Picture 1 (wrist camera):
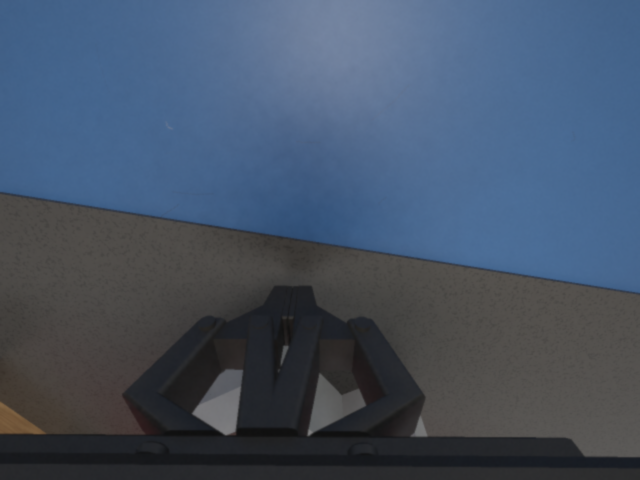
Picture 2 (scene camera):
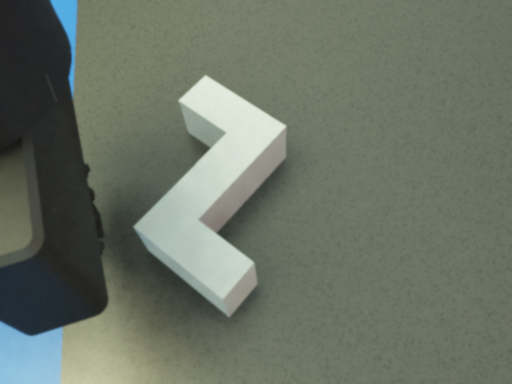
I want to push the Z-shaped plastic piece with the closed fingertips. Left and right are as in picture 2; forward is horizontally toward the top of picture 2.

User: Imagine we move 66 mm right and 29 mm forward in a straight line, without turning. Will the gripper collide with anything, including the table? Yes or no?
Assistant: Yes
